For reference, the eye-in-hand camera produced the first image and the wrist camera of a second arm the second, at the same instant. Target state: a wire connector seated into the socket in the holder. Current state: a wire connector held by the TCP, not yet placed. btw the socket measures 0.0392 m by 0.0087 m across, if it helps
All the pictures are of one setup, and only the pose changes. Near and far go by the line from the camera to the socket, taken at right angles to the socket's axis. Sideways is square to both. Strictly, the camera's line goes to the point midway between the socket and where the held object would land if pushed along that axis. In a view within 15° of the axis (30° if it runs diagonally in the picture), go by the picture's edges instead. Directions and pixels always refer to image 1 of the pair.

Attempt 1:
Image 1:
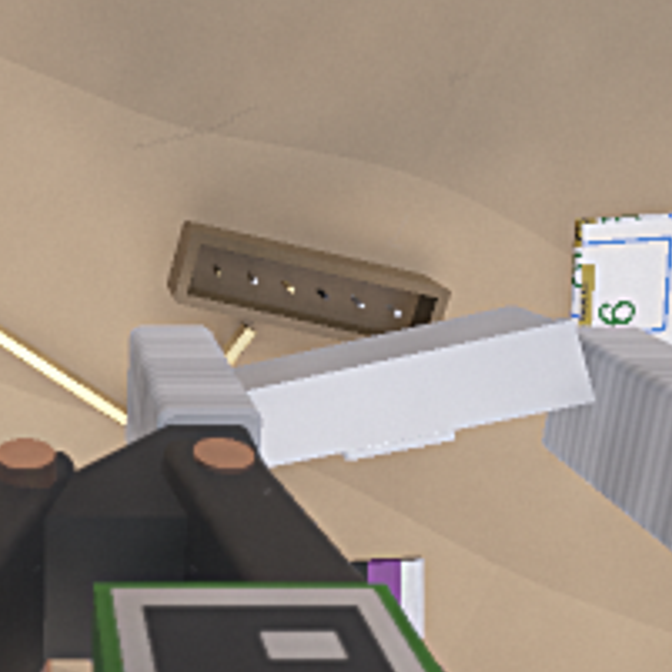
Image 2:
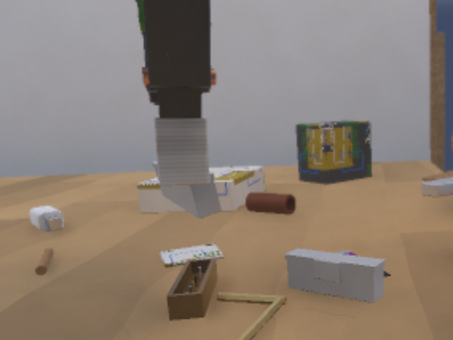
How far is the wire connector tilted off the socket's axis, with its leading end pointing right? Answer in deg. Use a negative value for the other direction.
8

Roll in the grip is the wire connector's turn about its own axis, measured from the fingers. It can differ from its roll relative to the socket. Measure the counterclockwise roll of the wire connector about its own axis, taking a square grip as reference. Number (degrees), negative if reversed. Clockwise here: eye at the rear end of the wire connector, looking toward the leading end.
15

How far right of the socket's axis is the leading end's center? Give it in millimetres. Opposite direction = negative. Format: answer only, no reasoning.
-2.5

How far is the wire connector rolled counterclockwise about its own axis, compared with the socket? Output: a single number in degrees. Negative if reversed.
29

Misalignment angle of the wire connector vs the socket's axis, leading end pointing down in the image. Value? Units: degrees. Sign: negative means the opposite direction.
9

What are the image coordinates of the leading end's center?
(359, 372)

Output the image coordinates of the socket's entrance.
(311, 296)

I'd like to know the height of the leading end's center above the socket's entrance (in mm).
29.1 mm

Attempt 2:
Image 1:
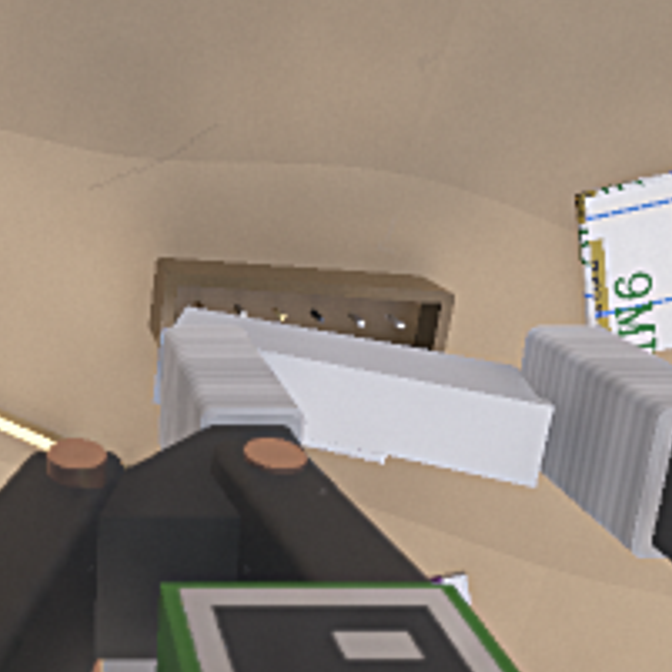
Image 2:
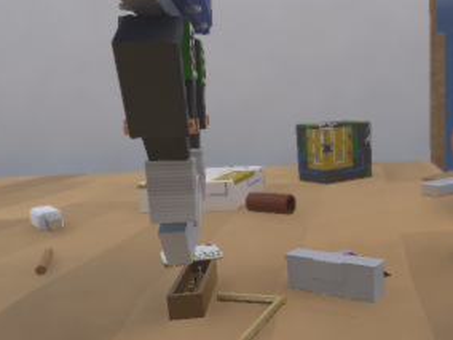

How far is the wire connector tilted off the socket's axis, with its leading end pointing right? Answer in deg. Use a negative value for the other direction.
20

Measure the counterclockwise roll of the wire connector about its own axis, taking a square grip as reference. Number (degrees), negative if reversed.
-6

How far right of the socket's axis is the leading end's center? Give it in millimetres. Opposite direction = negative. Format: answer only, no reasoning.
-2.2

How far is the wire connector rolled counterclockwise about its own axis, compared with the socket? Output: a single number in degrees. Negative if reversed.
-1

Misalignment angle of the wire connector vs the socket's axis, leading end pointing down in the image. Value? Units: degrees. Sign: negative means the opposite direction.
3

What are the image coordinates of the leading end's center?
(335, 365)

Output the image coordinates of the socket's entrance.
(305, 322)

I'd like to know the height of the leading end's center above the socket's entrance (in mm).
17.6 mm

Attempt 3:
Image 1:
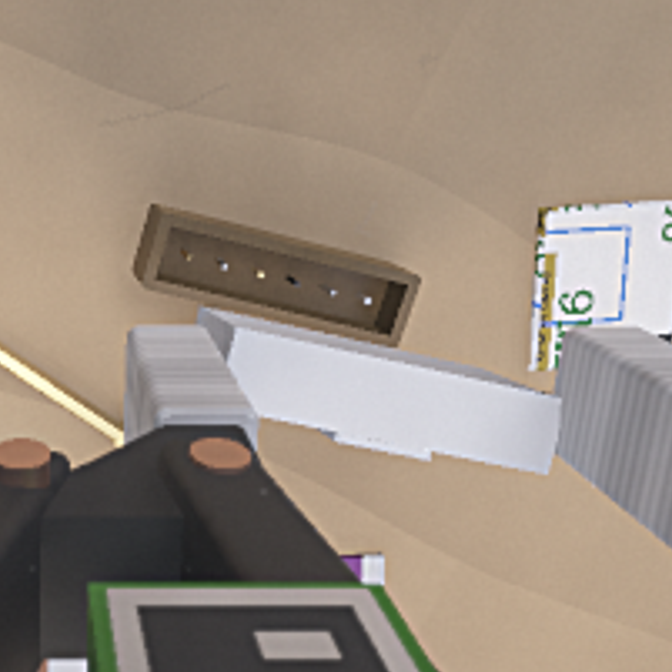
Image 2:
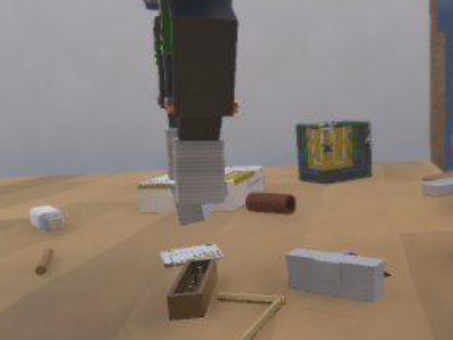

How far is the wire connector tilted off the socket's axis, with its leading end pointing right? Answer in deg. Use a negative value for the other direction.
-4

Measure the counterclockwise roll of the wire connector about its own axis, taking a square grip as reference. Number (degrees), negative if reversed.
-13

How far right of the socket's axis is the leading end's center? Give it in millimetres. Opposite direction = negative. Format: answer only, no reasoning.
-1.7

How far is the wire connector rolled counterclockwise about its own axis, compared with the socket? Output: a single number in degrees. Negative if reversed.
1

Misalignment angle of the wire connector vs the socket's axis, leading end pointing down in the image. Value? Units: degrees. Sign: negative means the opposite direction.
6

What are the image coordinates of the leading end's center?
(334, 369)

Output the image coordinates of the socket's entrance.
(282, 282)

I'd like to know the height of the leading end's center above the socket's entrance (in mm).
24.2 mm

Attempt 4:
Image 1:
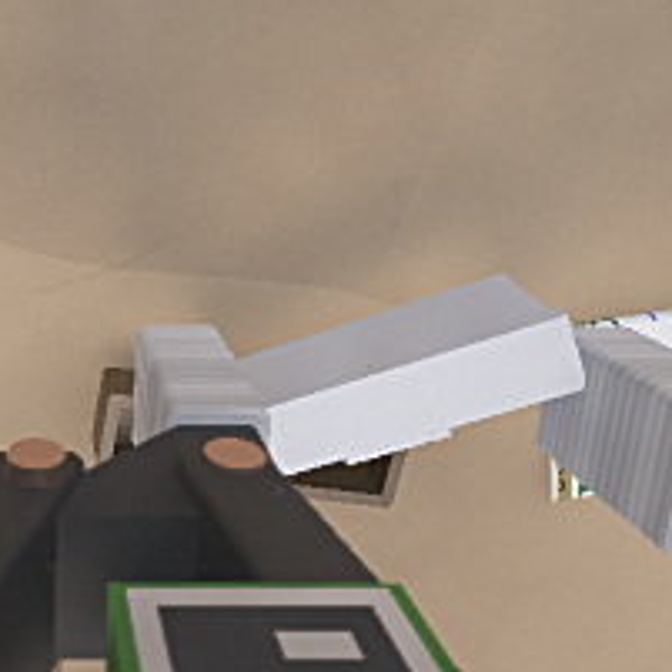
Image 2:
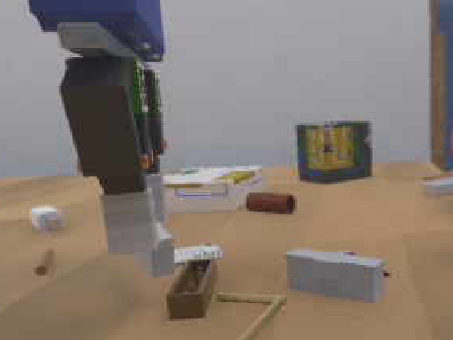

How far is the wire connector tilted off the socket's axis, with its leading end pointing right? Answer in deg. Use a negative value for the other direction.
7

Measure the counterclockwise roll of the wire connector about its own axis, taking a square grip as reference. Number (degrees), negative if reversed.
24

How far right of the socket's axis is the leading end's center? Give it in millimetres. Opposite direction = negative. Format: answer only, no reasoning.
18.2

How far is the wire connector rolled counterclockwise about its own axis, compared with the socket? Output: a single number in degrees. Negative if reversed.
31

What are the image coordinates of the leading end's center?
(351, 353)

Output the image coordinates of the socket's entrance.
(253, 452)

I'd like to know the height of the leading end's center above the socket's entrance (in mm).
6.5 mm

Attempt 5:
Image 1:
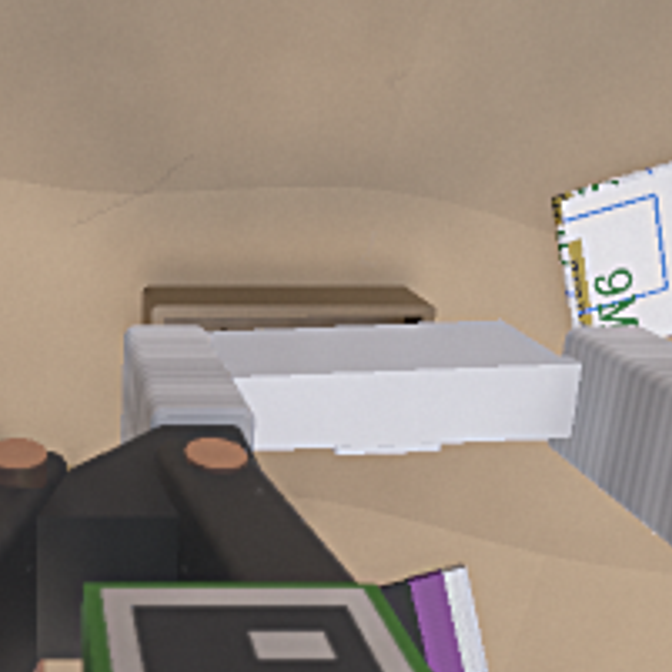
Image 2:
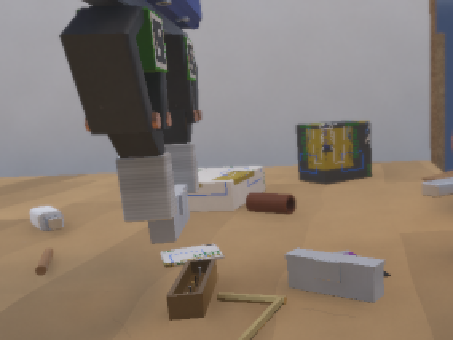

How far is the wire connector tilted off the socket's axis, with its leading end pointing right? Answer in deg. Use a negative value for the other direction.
0

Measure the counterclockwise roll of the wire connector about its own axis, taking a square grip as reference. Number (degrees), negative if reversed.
3

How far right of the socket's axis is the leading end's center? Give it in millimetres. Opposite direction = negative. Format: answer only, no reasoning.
0.1

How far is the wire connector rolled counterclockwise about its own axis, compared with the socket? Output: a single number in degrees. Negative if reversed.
3

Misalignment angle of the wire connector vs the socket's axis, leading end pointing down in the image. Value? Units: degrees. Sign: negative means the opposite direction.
0

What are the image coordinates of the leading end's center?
(343, 356)

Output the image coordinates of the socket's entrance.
(291, 343)

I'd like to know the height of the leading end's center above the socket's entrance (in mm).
18.9 mm

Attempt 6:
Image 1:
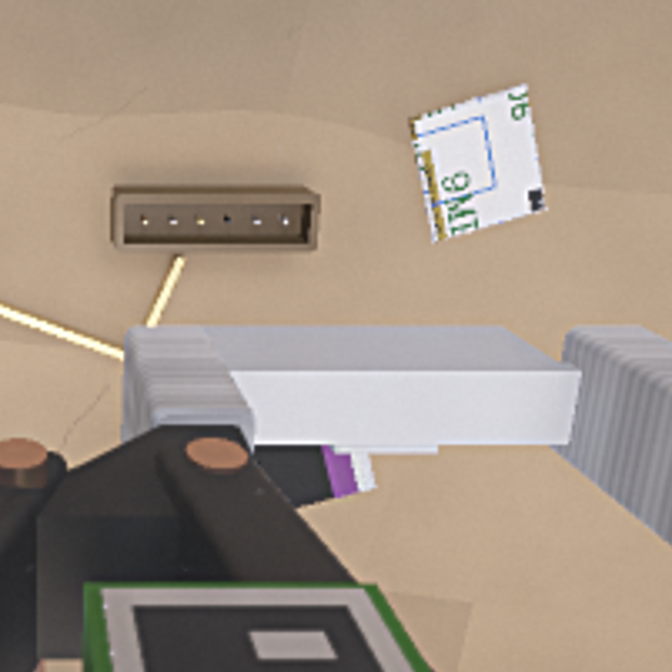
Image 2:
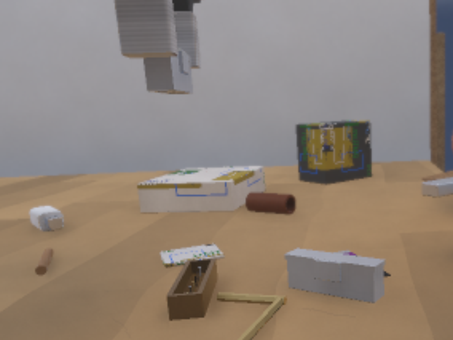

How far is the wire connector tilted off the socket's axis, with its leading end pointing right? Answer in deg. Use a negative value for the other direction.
0

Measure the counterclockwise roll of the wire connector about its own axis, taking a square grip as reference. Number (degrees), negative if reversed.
0

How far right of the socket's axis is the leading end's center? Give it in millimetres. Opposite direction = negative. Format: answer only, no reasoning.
0.0

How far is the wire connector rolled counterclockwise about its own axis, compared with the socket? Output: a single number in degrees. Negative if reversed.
0

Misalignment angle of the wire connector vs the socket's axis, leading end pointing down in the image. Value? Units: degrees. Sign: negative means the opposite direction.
0

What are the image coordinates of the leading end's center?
(343, 356)

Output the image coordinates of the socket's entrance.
(217, 223)

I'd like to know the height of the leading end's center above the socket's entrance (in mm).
69.9 mm
